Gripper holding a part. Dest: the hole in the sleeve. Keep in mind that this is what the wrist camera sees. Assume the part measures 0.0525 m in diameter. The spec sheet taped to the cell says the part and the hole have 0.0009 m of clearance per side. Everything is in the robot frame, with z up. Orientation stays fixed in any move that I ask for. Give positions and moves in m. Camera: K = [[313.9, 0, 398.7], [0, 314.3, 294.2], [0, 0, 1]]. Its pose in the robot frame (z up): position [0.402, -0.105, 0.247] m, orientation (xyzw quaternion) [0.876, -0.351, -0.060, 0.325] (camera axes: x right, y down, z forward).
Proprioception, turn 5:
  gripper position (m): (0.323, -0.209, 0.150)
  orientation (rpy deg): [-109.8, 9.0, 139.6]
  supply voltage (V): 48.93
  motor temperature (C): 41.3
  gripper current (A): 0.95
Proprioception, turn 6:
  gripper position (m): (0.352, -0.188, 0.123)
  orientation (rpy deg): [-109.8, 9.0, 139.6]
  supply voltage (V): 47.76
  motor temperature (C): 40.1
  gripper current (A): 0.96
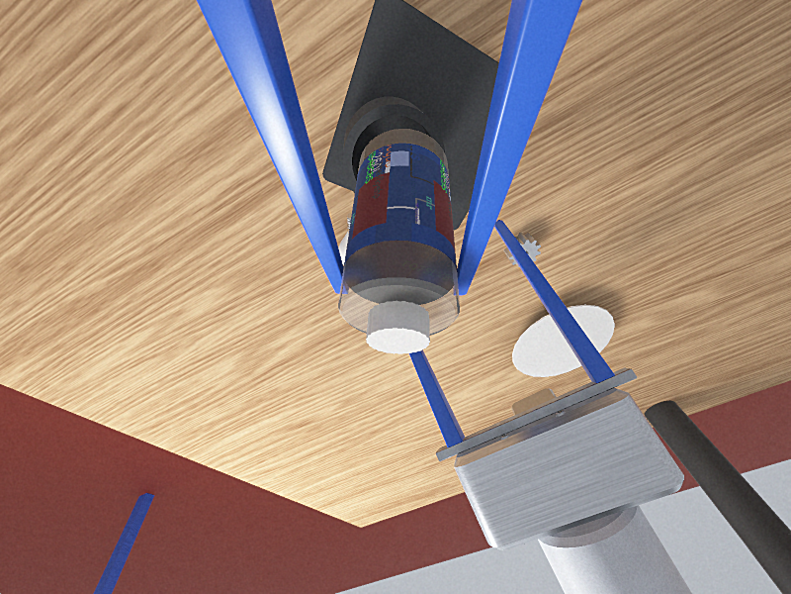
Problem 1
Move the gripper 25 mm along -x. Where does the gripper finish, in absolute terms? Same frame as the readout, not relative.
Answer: (0.327, -0.188, 0.123)
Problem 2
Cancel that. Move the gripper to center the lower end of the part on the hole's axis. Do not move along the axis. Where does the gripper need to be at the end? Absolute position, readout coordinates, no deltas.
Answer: (0.349, -0.186, 0.123)
